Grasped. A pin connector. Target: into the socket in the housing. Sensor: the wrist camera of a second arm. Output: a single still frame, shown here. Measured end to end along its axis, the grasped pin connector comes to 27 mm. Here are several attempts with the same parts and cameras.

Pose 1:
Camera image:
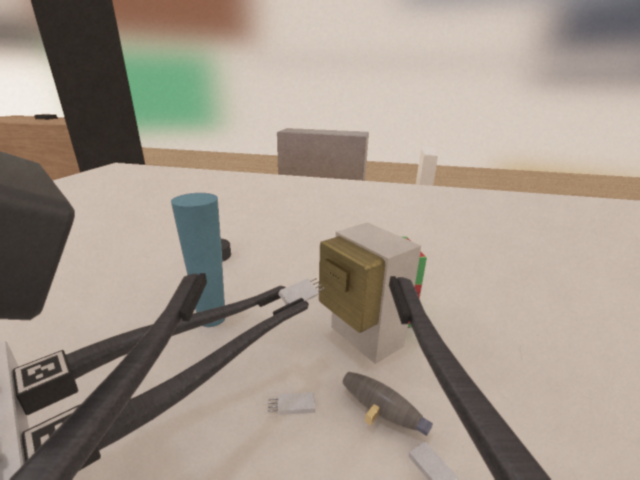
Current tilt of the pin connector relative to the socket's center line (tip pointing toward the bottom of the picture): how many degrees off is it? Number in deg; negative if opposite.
-3
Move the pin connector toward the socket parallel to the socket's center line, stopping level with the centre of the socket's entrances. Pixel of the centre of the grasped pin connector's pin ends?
(334, 277)
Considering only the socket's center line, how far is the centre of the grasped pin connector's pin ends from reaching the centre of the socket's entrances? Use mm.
11.1 mm

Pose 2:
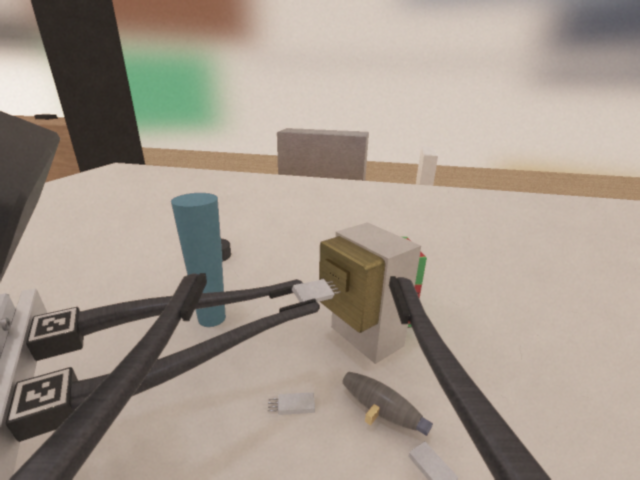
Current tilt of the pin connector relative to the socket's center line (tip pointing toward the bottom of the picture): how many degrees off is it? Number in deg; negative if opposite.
7
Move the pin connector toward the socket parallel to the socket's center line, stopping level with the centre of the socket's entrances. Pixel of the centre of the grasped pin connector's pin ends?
(349, 281)
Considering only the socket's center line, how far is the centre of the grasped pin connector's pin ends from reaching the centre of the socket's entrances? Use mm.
9.8 mm

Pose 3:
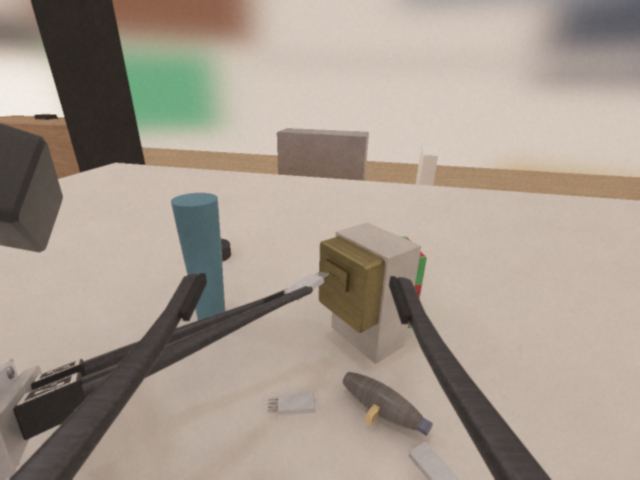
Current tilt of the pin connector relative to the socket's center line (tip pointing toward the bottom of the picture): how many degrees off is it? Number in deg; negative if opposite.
-12
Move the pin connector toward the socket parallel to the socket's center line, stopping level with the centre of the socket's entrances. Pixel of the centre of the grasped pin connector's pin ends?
(334, 268)
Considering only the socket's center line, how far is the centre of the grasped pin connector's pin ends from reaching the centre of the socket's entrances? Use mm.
8.4 mm

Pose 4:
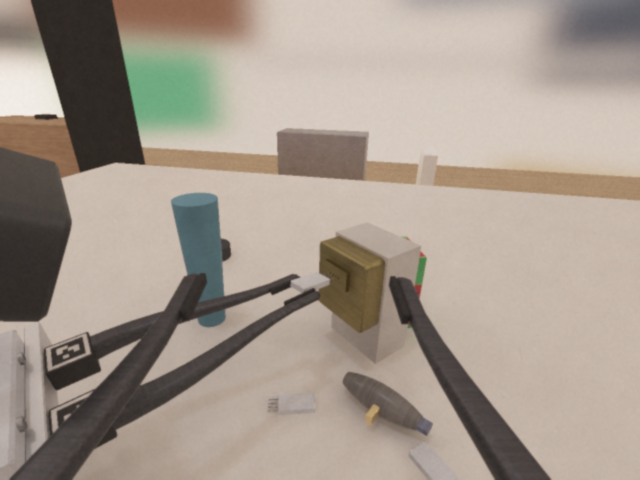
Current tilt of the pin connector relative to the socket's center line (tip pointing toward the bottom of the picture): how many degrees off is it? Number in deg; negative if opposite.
1
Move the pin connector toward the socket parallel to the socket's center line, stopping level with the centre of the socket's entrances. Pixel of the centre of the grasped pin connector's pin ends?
(334, 274)
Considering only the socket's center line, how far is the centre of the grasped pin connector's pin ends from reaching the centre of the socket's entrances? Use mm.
3.5 mm

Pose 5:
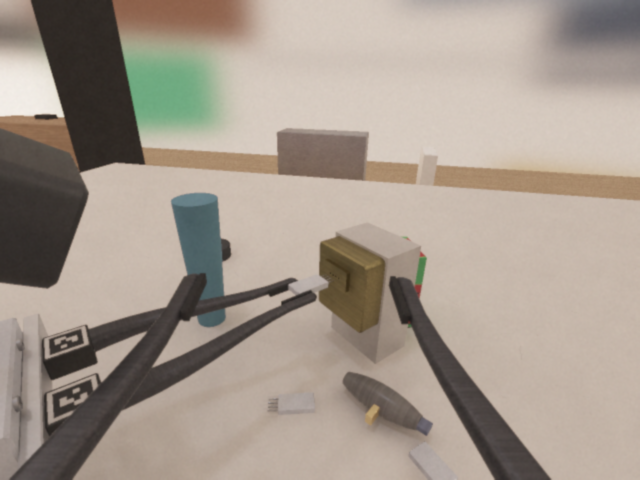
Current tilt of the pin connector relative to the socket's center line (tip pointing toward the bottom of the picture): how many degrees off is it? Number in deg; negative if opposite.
0
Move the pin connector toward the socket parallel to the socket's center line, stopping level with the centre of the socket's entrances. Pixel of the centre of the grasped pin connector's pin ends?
(334, 275)
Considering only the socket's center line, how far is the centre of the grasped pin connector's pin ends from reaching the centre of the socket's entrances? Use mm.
3.1 mm

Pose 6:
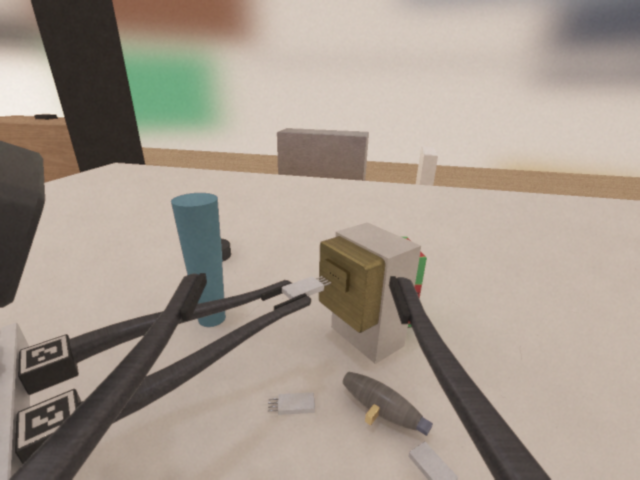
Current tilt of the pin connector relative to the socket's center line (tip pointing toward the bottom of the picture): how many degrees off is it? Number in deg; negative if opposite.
0
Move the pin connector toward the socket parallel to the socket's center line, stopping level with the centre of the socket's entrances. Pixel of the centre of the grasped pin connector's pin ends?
(339, 274)
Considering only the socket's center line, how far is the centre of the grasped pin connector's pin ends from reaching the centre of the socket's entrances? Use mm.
10.4 mm
